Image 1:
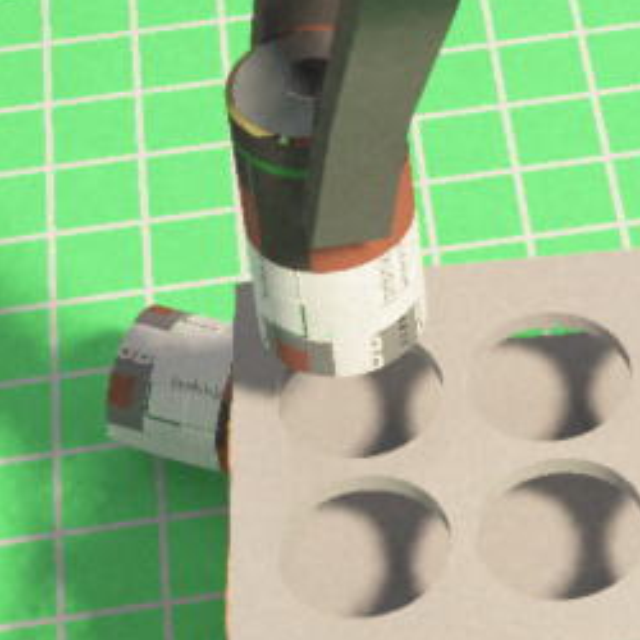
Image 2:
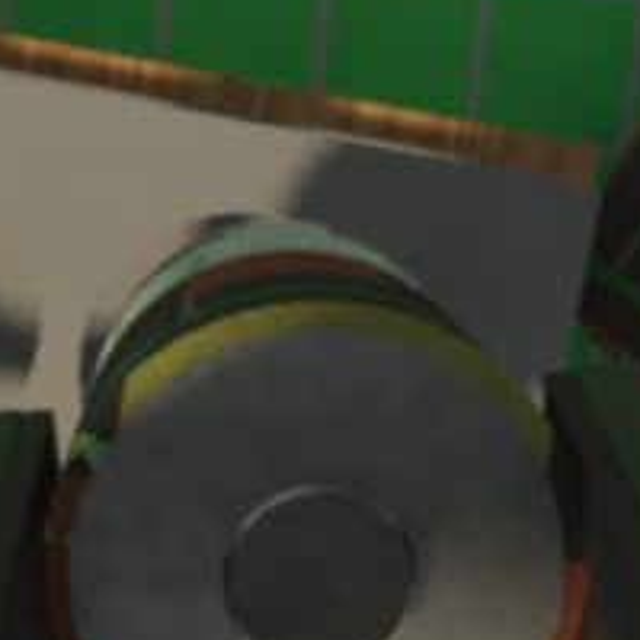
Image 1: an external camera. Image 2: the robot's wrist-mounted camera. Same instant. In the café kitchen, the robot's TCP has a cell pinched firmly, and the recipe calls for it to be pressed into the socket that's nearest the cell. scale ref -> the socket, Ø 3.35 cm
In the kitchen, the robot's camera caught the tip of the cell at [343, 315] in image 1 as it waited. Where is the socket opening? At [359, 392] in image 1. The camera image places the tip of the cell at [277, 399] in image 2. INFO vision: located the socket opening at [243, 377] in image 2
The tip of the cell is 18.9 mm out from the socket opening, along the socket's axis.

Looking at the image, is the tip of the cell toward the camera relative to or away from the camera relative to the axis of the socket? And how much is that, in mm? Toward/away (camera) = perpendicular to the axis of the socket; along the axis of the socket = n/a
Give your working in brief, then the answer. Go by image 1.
Tip at [343, 315], socket at [359, 392]
Gap along the axis ≈ 18.9 mm
Pushed straight in, it lands at [351, 380]
Its miss has a component of 13.1 px away from the camera
Scale that way ≈ 3.85 px/mm
Offset = 13.1 / 3.85 = 3.4 mm
Final answer: 3.4 mm away
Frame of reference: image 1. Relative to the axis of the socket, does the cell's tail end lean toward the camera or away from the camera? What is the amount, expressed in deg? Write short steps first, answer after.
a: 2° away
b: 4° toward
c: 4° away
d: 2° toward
Tip at [343, 315]
50 mm back along its center line: [318, 126]
If it were straight, that would be at [319, 133]
The difference has a component of 7.3 px away from the camera
At about 3.76 px/mm, that's 7.3 / 3.76 = 1.9 mm
Its tail end leans asin(1.9 / 50) = 2° that way, so its tip points toward the camera
Final answer: a
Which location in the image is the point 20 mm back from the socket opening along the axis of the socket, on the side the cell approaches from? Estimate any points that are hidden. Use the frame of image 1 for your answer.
[350, 324]
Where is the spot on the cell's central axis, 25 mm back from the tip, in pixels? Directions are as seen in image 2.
[290, 454]
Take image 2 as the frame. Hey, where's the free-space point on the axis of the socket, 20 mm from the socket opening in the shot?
[239, 411]
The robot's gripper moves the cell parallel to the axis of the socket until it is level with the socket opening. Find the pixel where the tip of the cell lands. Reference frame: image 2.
[277, 368]
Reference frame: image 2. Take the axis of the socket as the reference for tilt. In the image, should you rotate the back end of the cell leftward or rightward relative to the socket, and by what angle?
Leftward, 2°
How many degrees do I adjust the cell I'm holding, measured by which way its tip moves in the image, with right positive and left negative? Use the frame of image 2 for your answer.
2°
